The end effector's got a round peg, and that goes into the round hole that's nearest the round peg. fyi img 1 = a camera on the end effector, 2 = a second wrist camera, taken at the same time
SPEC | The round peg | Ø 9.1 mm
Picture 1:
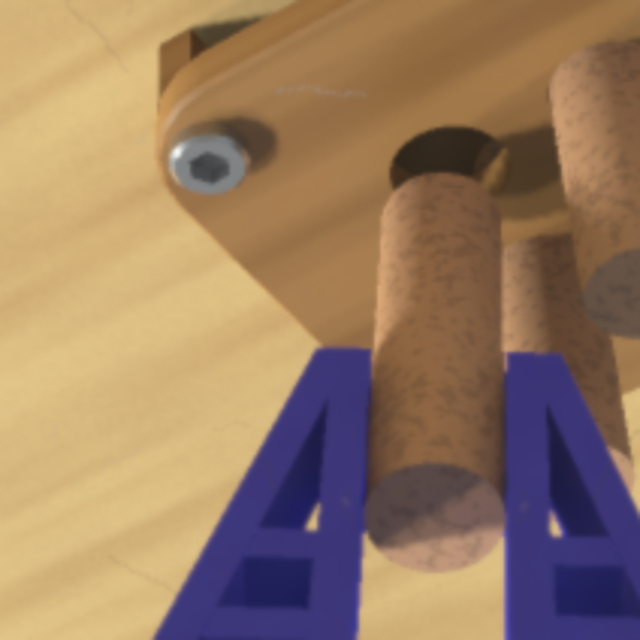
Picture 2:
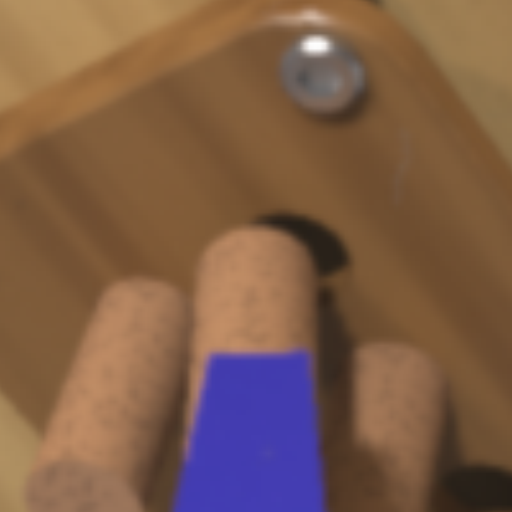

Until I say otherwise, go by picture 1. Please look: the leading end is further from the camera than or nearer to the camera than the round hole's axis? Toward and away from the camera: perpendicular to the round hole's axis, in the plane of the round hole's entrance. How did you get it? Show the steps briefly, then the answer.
Picture 1: leading end at (441, 223), round hole at (450, 171)
Picture 2: leading end at (256, 278), round hole at (292, 262)
Let g be the gap along the axis, d the offset away from picture 1's camera, and s the offset to the right in picture 1
s ≈ -1.1 mm
In picture 1 it looks 3.8 mm out along the axis: 0.68 g + 0.73 d = 3.8
In picture 2 it looks -2.2 mm across the axis (right is positive): -0.93 d + 0.36 s = -2.2
Solving: g = 3.5 mm, d = 1.9 mm
=> further
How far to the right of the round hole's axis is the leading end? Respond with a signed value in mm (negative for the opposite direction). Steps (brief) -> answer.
Leading end at (441, 223), round hole at (450, 171)
Gap along the axis ≈ 3.5 mm
Pushed straight in, it lands at (438, 191)
Its miss has a component of 13.9 px to the left
Scale that way ≈ 12.97 px/mm
Offset = 13.9 / 12.97 = 1.1 mm
=> -1.1
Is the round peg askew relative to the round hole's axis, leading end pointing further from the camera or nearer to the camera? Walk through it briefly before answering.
Leading end at (441, 223)
30 mm back along its center line: (435, 476)
If it were straight, that would be at (474, 536)
The difference has a component of 56.5 px nearer to the camera
At about 9.67 px/mm, that's 56.5 / 9.67 = 5.8 mm
Its rear end leans asin(5.8 / 30) = 11° that way, so its leading end points further from the camera
=> further
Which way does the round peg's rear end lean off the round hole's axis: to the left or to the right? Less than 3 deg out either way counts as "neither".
left
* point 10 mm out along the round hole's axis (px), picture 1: (460, 264)
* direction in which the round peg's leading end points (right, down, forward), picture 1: [0.02, -0.51, 0.86]
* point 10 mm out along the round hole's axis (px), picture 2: (267, 344)
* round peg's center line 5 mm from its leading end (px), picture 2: (255, 315)
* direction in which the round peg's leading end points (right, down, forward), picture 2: [0.02, -0.51, 0.86]
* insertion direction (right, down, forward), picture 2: [0.20, -0.58, 0.79]
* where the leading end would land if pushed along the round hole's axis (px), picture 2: (266, 250)
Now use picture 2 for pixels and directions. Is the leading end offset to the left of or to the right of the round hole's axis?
left
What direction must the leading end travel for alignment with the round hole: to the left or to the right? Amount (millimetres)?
2.2 mm right
